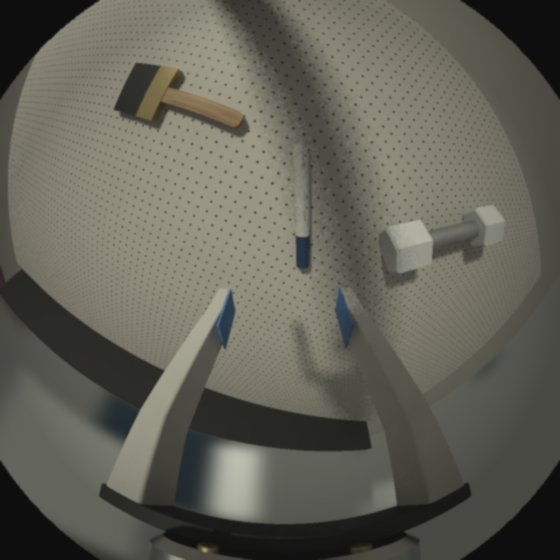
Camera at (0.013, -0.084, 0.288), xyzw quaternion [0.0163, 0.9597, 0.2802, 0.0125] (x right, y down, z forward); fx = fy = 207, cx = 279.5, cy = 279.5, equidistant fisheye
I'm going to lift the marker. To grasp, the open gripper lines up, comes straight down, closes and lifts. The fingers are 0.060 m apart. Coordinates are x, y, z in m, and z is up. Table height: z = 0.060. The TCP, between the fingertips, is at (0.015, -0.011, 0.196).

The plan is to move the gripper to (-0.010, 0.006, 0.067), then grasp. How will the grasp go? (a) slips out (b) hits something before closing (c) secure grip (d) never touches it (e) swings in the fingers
c
